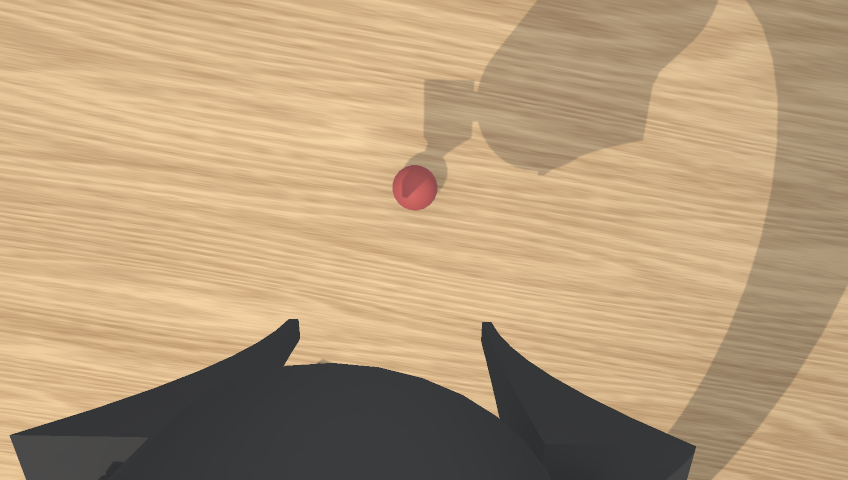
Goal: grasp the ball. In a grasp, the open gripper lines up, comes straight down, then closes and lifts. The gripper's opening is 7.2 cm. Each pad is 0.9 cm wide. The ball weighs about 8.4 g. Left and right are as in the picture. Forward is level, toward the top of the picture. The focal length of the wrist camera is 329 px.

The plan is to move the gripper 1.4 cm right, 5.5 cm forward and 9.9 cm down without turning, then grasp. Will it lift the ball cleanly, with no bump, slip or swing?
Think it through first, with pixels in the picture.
Open fingertips: (370, 172) and (482, 174)
Their height above the table: 2.1 cm
Way in: clear.
The fingers overlap it by 0.8 cm from their tips.
They meet a corner or a slope.
That's too steep for friction to hold.
Answer: No.

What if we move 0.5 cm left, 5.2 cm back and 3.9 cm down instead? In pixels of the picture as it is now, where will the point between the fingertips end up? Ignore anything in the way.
(390, 377)

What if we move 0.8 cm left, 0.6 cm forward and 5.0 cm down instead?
(384, 271)

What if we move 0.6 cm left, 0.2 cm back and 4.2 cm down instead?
(386, 290)

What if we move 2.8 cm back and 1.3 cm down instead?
(395, 370)

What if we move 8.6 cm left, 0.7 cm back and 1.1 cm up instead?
(155, 361)

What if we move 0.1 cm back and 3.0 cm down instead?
(396, 299)

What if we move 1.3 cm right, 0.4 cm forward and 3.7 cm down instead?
(423, 283)

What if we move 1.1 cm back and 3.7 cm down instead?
(398, 311)
